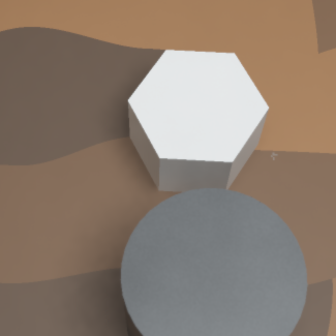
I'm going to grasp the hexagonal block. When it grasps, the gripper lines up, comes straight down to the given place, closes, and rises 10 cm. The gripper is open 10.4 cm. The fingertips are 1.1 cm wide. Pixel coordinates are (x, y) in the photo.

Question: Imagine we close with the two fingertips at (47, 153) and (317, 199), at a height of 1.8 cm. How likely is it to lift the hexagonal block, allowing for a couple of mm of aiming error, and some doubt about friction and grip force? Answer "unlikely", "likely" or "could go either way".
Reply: could go either way
